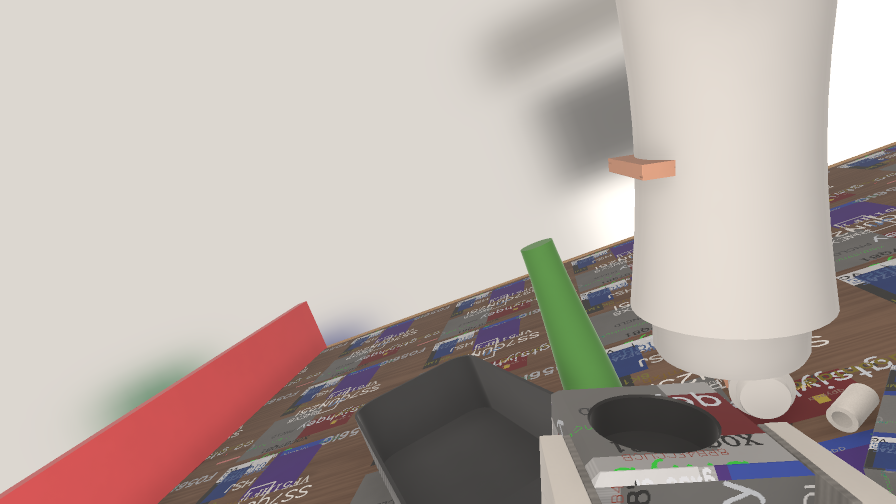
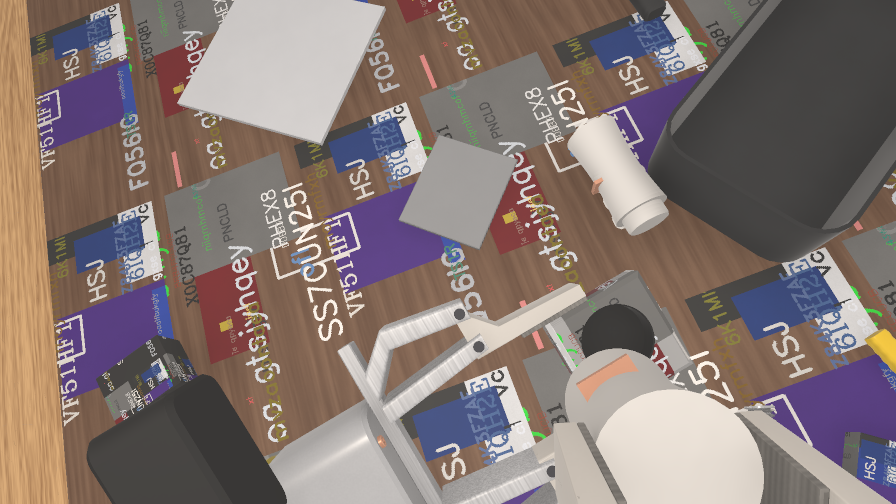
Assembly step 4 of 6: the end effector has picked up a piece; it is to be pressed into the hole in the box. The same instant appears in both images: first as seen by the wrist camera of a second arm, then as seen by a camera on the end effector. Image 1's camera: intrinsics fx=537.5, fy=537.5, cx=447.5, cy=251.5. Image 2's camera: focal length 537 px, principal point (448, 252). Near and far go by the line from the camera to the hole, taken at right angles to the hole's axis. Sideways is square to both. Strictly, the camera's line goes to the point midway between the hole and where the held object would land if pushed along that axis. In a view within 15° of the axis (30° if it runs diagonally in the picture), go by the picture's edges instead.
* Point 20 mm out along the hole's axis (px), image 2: (634, 349)
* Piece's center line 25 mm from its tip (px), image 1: (725, 227)
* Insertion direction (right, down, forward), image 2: [0.01, 0.01, 1.00]
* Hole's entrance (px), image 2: (618, 340)
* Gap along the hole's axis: 0.0226 m
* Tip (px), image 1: (727, 348)
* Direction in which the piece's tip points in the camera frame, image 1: [0.14, 0.96, 0.24]
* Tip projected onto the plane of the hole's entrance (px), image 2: (596, 380)
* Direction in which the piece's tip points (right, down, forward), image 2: [0.13, 0.04, 0.99]
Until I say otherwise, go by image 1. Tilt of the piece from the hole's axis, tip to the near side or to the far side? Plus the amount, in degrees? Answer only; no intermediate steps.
6.4° to the far side
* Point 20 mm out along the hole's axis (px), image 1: (651, 339)
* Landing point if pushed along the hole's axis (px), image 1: (725, 453)
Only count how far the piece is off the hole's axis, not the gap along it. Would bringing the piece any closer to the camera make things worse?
Yes
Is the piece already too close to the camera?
Yes
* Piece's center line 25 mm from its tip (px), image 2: (627, 412)
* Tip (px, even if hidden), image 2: (613, 395)
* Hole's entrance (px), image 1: (651, 420)
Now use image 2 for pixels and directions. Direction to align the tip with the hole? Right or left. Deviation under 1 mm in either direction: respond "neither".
Right
